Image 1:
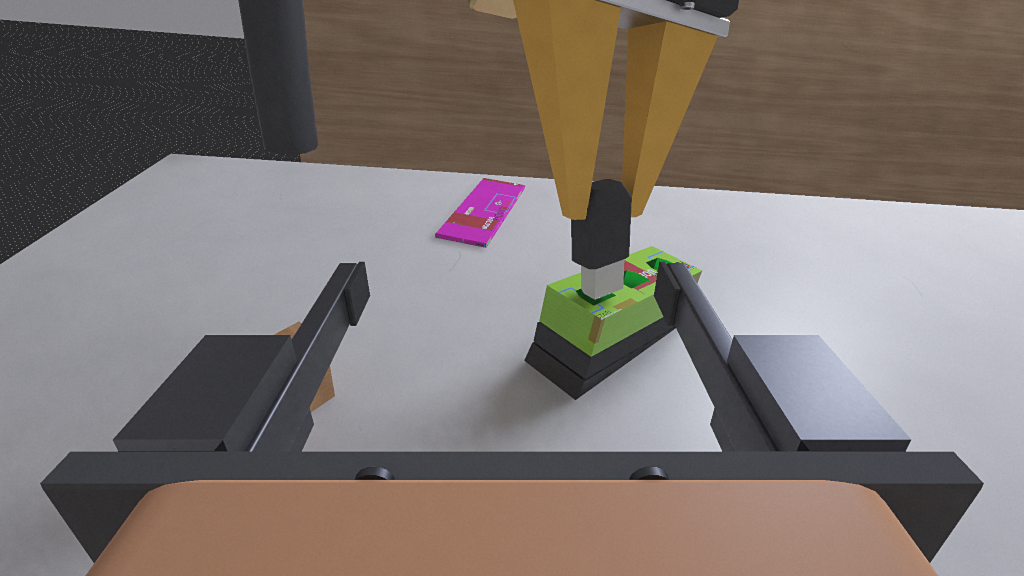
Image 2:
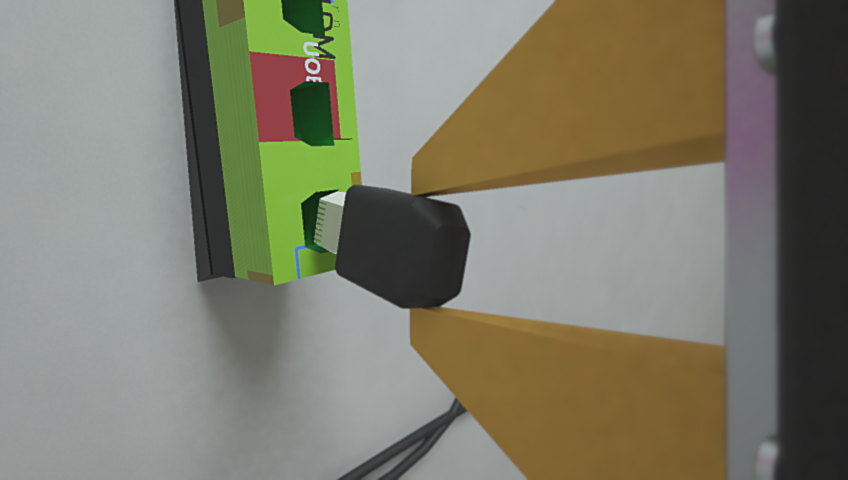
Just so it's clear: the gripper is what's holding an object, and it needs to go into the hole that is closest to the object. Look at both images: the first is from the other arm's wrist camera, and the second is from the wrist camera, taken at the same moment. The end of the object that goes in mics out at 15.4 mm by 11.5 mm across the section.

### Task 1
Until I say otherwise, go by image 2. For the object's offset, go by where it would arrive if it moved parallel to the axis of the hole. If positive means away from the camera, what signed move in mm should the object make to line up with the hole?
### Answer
-2 mm
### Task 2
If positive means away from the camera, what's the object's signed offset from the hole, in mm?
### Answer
+2 mm
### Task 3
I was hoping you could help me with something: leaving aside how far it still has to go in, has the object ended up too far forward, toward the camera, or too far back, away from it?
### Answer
back
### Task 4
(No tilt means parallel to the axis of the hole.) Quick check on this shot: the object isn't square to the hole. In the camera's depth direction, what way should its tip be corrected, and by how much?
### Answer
Toward the camera, 10°
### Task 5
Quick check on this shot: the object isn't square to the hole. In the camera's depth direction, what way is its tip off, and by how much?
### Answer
Away from the camera, 10°
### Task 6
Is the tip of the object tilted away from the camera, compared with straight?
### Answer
Yes
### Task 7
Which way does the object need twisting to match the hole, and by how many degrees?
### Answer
Counterclockwise, 11°
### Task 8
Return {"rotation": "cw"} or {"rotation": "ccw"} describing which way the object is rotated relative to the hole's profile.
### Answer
{"rotation": "cw"}
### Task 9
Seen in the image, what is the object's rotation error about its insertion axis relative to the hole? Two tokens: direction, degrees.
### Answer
clockwise 11
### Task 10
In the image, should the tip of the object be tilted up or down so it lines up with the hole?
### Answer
down
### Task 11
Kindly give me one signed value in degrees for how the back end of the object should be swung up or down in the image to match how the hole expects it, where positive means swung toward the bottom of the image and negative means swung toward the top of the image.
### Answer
-8°
